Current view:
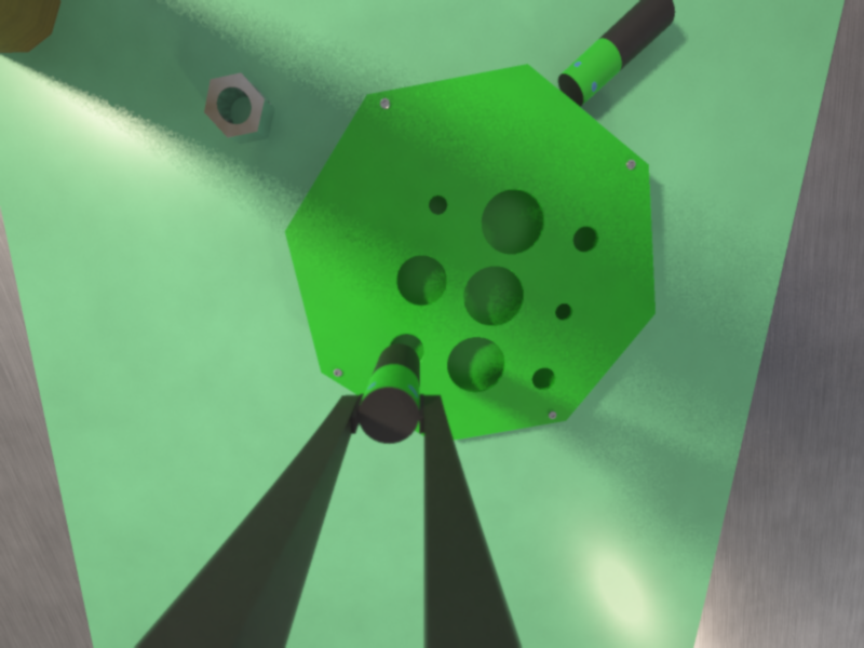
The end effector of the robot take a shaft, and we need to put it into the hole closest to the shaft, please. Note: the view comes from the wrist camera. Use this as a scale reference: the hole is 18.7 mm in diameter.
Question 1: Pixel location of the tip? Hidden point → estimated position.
(399, 364)
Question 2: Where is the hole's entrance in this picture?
(406, 351)
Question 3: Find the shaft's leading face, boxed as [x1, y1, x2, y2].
[377, 343, 420, 384]
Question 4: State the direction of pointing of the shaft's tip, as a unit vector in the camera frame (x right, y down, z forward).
[-0.03, -0.19, 0.98]
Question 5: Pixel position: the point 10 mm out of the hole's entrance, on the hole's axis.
(405, 356)
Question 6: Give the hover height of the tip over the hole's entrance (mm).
40.9
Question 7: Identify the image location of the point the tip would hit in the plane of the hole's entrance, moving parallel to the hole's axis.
(403, 339)
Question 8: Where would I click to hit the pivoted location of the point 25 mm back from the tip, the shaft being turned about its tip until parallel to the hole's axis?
(394, 386)
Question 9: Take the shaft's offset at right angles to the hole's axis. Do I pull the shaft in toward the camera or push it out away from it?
Push it out away from the camera, 6.3 mm.
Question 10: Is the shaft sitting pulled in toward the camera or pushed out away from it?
Pulled in toward the camera, 6.3 mm.
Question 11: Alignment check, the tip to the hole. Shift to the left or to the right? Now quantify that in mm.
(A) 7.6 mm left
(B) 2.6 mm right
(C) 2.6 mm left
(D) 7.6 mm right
B
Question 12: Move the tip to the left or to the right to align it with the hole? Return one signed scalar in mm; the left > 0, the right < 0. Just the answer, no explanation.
-2.6
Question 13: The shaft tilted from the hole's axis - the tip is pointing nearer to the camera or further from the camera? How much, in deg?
2° further
